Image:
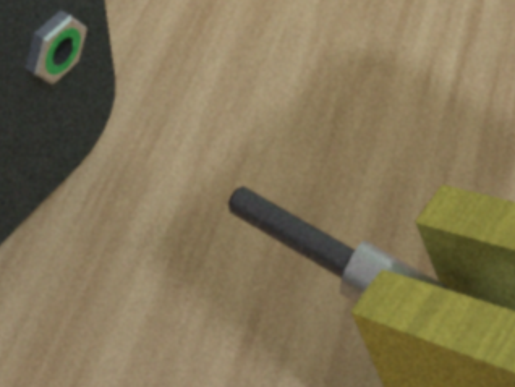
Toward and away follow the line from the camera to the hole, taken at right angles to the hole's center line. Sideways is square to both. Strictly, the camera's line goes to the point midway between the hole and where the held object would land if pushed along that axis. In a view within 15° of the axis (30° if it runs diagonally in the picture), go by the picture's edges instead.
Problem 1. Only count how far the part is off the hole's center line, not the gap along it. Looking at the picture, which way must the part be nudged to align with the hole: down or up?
Up

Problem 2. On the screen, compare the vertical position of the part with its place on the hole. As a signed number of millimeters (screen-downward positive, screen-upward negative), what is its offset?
+5.1 mm

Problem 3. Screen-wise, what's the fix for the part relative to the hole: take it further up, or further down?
Take it further up on the screen.

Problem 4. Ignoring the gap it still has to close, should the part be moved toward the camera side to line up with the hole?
Yes

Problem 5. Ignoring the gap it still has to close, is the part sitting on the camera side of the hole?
No

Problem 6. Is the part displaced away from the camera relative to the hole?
Yes

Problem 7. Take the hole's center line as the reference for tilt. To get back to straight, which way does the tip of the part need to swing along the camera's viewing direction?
Away from the camera

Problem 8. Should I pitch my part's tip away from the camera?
Yes.
